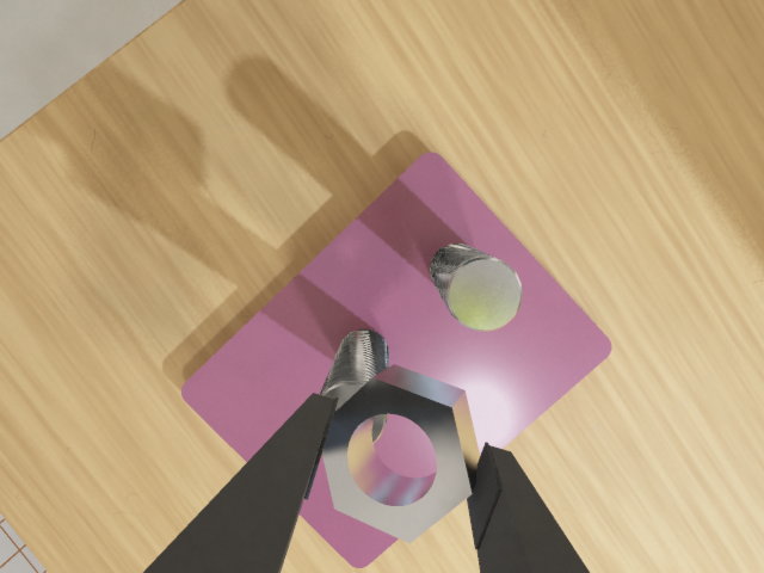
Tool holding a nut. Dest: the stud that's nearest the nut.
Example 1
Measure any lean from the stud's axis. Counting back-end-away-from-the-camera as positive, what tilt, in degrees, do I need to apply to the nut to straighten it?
3 degrees
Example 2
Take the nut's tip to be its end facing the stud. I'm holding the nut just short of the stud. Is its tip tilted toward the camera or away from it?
Away from the camera.
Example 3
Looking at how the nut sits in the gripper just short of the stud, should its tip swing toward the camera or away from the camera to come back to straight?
Its tip should swing 3° toward the camera.
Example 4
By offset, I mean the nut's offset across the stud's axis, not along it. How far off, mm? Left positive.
-19.2 mm
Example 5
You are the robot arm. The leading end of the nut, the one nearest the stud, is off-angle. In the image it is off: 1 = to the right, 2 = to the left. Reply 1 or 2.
1
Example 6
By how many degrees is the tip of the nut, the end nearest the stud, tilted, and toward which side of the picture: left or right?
17° to the right
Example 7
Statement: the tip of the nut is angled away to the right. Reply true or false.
true
